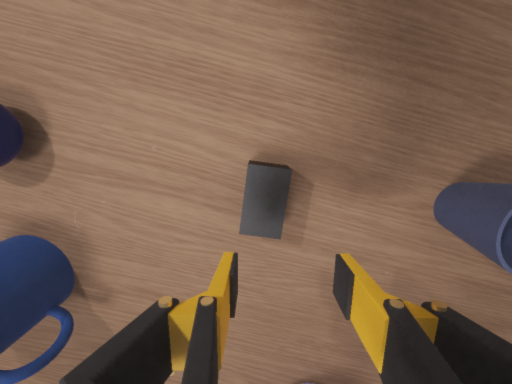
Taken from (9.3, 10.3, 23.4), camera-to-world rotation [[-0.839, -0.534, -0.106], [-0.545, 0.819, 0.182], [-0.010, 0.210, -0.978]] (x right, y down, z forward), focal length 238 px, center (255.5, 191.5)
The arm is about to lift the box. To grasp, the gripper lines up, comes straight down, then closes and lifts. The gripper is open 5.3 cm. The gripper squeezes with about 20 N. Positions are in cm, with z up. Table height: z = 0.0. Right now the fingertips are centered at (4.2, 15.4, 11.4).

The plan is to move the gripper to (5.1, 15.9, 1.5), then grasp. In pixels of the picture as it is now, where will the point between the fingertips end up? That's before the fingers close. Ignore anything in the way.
(263, 215)

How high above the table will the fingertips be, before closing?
1.5 cm

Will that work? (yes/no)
yes

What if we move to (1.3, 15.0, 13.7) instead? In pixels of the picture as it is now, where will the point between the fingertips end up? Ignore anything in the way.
(346, 322)

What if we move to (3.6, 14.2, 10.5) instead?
(303, 253)
